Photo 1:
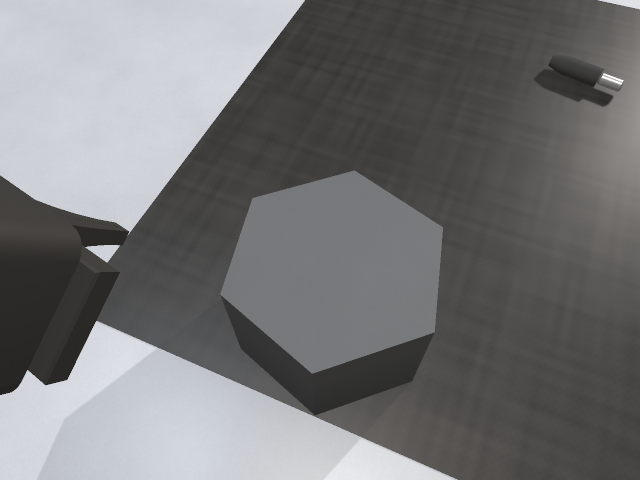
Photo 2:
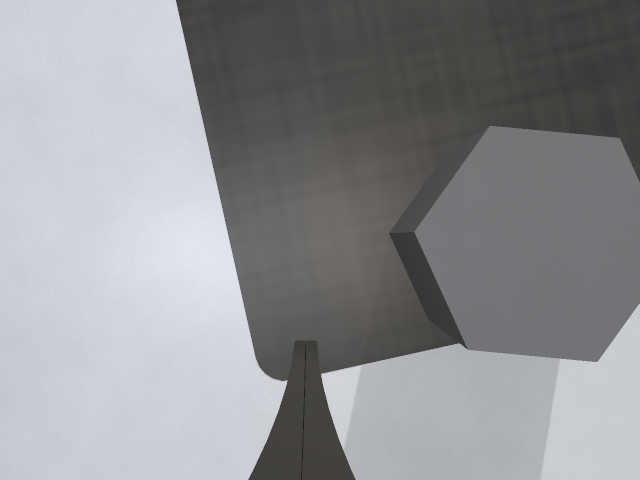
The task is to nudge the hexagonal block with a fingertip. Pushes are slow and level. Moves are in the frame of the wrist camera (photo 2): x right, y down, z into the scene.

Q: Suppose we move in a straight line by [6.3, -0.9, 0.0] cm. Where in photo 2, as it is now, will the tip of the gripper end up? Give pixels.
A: [530, 311]

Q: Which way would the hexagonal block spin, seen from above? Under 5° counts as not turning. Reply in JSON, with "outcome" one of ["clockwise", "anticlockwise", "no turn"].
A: {"outcome": "anticlockwise"}
